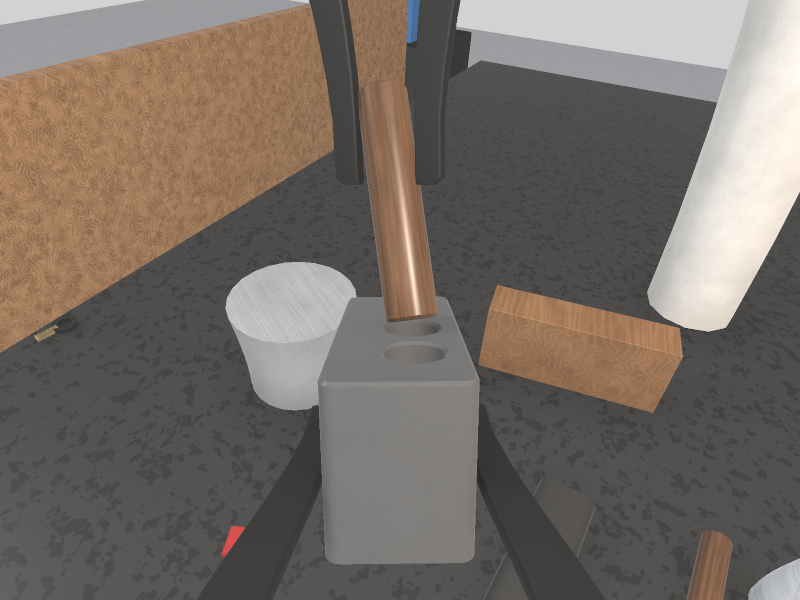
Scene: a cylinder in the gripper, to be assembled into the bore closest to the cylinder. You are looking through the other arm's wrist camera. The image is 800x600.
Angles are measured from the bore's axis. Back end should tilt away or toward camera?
toward
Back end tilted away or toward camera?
away
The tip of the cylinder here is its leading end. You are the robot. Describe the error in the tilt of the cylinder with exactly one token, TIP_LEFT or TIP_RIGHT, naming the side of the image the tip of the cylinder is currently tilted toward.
TIP_RIGHT
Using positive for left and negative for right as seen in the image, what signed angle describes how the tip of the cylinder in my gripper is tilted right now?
-7.7°
